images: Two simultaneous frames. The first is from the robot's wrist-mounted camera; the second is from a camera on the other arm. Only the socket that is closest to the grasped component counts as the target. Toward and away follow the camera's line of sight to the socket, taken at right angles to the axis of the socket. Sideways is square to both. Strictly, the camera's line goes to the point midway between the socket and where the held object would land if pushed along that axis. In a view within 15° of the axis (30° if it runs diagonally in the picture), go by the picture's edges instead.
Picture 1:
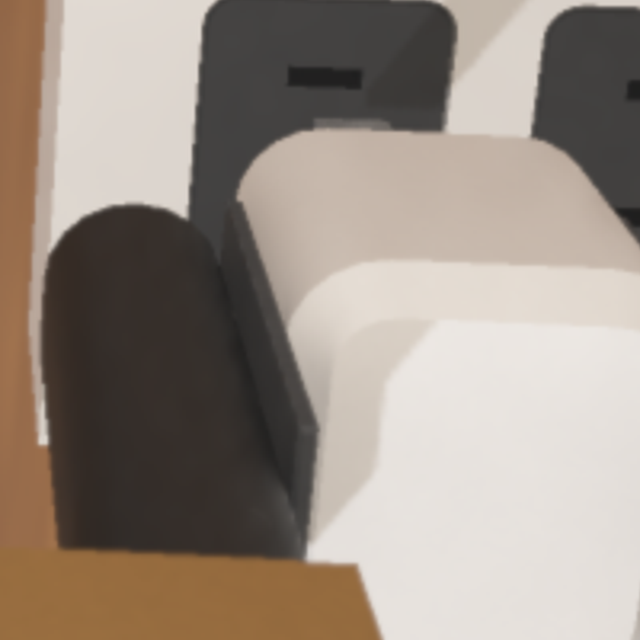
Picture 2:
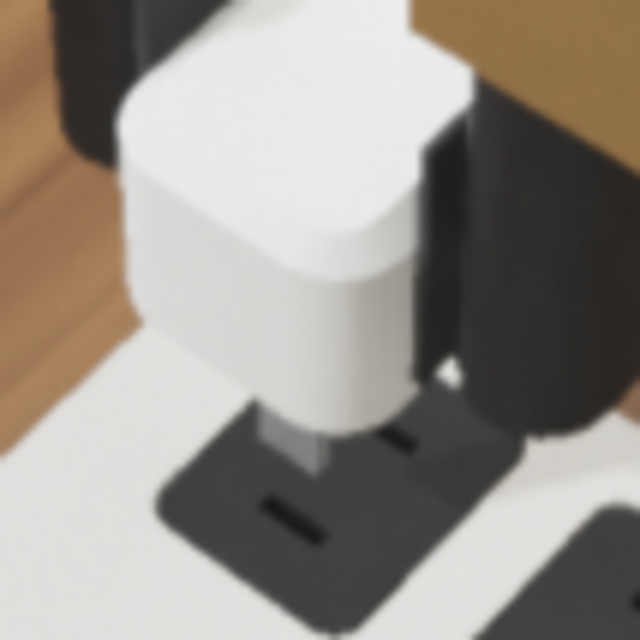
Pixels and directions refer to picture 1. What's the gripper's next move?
It's lined up and straight, so slide it straight in.
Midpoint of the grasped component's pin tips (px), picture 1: x=342, y=193
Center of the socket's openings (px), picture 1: x=318, y=141
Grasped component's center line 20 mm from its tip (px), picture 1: x=396, y=309
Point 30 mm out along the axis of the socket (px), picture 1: x=393, y=304
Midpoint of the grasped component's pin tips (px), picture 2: x=340, y=406
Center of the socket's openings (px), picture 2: x=340, y=474
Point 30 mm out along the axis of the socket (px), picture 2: x=341, y=271
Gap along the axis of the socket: 10.6 mm
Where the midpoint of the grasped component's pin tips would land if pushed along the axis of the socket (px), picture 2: x=339, y=475
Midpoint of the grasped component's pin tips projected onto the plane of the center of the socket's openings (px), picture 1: x=318, y=142
